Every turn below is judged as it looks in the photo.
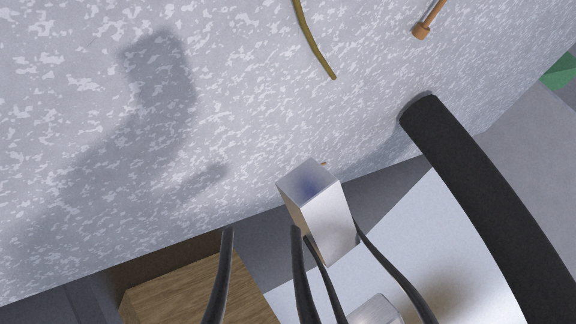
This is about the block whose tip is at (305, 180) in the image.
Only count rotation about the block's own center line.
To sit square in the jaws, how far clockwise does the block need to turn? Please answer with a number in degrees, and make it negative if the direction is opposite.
5
